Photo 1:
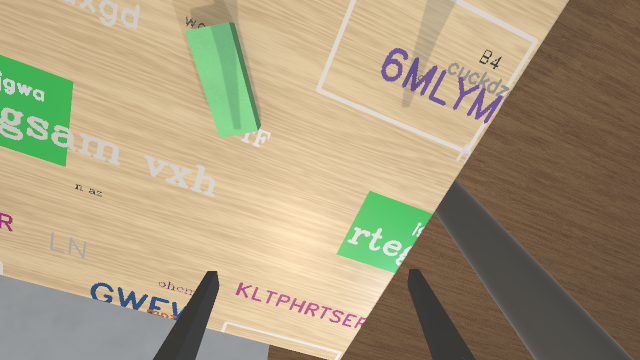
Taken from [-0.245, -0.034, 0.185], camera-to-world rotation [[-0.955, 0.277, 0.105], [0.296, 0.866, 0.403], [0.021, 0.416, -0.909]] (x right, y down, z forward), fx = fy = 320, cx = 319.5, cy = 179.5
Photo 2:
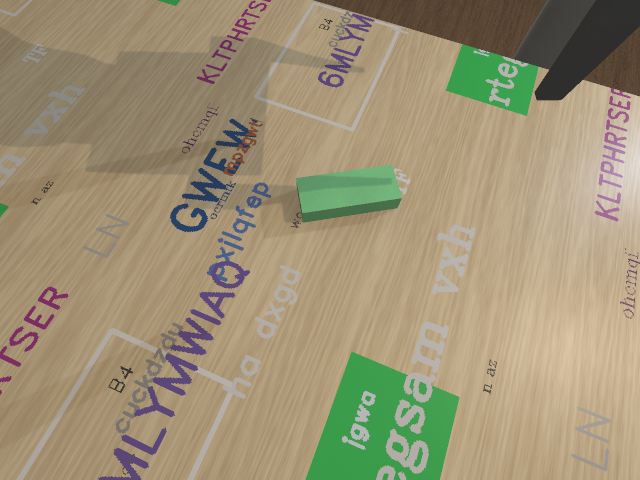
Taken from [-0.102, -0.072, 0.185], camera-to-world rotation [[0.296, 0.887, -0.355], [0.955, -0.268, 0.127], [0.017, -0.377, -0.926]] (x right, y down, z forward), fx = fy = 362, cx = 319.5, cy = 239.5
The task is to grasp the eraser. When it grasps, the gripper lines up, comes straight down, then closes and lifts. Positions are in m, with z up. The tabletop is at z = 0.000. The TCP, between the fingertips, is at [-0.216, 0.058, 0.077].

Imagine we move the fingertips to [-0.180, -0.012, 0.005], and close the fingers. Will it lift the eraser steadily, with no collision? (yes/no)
yes

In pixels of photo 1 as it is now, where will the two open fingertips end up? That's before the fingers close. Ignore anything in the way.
[141, 112] and [288, 112]

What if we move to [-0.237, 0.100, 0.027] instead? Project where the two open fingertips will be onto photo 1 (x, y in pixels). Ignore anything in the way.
[300, 265] and [433, 264]

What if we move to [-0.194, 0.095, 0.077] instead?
[209, 346] and [378, 343]
